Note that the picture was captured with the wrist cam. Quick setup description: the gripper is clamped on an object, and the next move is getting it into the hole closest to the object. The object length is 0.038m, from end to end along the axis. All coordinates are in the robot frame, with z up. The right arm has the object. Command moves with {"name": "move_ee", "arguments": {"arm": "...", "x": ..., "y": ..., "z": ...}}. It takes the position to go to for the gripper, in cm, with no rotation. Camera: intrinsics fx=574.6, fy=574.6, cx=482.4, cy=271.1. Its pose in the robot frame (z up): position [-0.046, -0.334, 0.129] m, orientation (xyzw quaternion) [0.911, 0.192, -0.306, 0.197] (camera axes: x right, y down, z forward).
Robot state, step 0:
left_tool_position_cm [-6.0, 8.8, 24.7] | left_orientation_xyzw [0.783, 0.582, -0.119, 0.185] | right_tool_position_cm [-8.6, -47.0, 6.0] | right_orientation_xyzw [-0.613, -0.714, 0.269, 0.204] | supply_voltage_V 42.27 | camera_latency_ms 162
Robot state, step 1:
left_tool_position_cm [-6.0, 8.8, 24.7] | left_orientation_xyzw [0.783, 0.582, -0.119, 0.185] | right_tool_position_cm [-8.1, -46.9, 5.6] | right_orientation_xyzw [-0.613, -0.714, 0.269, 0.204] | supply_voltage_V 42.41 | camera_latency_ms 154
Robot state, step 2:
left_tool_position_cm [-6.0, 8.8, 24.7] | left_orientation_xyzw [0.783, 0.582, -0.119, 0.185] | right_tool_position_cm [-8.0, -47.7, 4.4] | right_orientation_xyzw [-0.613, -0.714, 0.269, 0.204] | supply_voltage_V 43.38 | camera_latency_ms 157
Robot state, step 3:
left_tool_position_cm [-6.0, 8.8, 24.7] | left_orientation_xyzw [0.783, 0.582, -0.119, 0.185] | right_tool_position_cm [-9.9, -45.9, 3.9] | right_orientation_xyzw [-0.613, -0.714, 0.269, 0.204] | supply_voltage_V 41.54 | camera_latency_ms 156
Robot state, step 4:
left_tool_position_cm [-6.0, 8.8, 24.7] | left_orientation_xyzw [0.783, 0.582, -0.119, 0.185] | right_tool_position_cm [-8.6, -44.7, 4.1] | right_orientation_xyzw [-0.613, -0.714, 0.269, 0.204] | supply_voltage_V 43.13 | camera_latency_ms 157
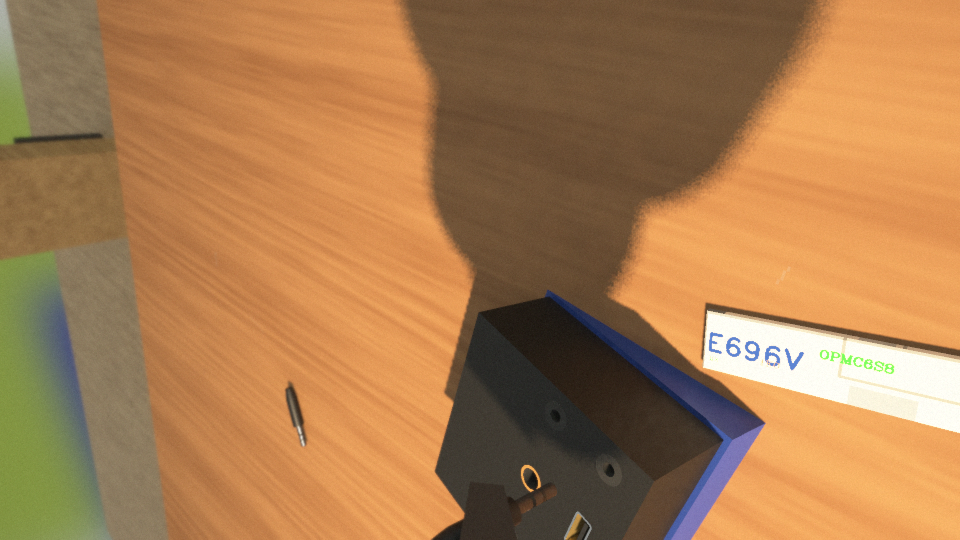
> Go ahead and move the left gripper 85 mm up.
{"name": "move_ee", "arguments": {"arm": "left", "x": -6.0, "y": 8.8, "z": 33.2}}
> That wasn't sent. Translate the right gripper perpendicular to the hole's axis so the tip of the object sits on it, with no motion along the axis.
{"name": "move_ee", "arguments": {"arm": "right", "x": -8.3, "y": -44.7, "z": 4.2}}
